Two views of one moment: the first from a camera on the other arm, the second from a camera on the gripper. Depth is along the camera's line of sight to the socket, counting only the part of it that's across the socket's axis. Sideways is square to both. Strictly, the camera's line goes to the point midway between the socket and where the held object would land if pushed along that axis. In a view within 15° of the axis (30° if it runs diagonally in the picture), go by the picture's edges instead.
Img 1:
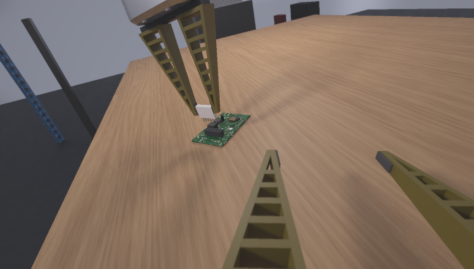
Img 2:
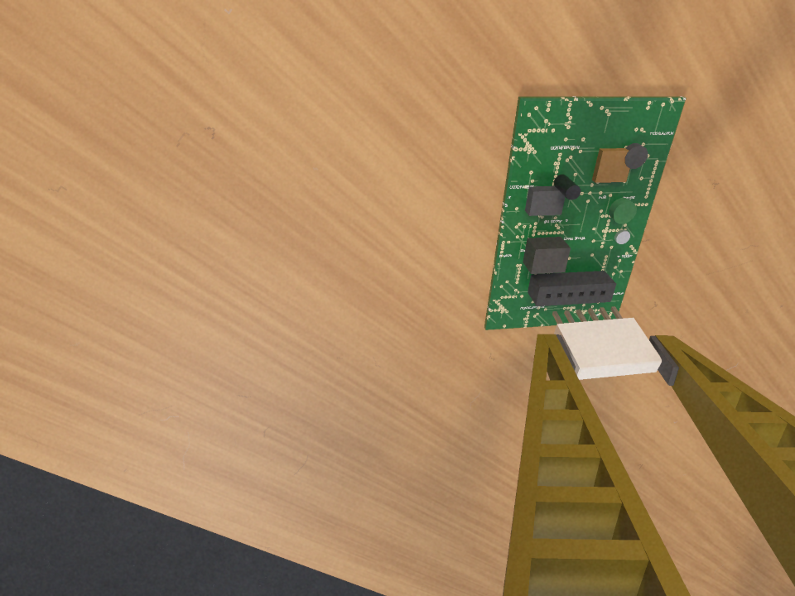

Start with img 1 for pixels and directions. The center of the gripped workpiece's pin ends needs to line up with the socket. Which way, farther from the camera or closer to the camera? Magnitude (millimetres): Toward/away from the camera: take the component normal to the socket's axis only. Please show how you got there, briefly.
Img 1: leading end at (210, 121), socket at (213, 129)
Img 2: leading end at (583, 310), socket at (576, 294)
Let g be the gap along the axis, d the offset away from img 1's camera, and s the offset to the right in img 1
s ≈ -1.0 mm
In img 1 it looks 10.5 mm out along the axis: 0.88 g + 0.47 d = 10.5
In img 2 it looks 4.8 mm out along the axis: 0.68 g - 0.74 d - 0.01 s = 4.8
Solving: g = 10.3 mm, d = 3.0 mm
So: 3.0 mm closer
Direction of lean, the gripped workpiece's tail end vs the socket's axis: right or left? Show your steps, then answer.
Leading end at (210, 121)
20 mm back along its center line: (204, 107)
If it were straight, that would be at (206, 106)
The difference has a component of 1.7 px left
At about 0.88 px/mm, that's 1.7 / 0.88 = 1.9 mm
Its tail end leans asin(1.9 / 20) = 5° that way, so its leading end points right
So: Left
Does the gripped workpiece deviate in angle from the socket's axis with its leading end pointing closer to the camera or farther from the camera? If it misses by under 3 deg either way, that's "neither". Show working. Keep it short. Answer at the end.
If it were straight, the gripped workpiece would be seen about 64° from end-on
It's seen about 58° from end-on
Its tail end leans 64 - 58 = 6° closer to the camera, so its leading end points farther from the camera
So: Farther
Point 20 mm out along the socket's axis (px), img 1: (209, 115)
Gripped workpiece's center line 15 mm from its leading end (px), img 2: (606, 349)
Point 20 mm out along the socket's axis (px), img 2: (607, 334)
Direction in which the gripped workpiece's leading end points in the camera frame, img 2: [-0.14, -0.66, 0.74]
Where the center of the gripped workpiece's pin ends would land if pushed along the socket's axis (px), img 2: (568, 290)
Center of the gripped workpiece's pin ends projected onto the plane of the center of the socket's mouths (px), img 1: (212, 128)
